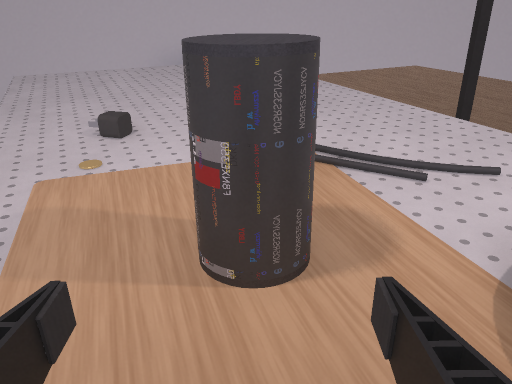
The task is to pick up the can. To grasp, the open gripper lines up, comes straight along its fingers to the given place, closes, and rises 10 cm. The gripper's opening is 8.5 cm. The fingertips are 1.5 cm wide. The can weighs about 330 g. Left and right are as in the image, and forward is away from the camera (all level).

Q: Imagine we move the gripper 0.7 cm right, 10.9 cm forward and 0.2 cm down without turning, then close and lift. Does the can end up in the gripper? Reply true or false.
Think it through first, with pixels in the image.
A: Open fingertips: [169, 169] and [332, 166]
Their height above the table: 5.9 cm
Way in: clear.
The fingers overlap it by 2.4 cm from their tips.
Width at the pads: 6.2 cm
Once gripped, the pads press on it about 20° from head-on.
Weight: about 330 g
Center of mass: [252, 158]
The pads can hold that.
Answer: true

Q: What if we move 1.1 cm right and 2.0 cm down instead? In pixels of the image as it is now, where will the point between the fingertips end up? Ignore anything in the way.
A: [262, 353]

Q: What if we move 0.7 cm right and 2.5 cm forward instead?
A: [249, 252]

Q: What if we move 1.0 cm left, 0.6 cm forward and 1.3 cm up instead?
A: [184, 250]
